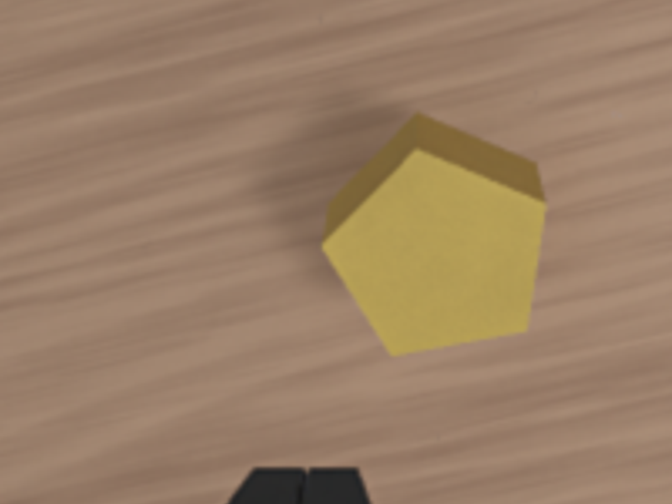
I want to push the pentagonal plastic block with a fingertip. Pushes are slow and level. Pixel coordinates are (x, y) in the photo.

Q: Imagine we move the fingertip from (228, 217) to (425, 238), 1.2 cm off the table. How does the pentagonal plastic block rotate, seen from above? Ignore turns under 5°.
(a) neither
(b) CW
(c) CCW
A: a
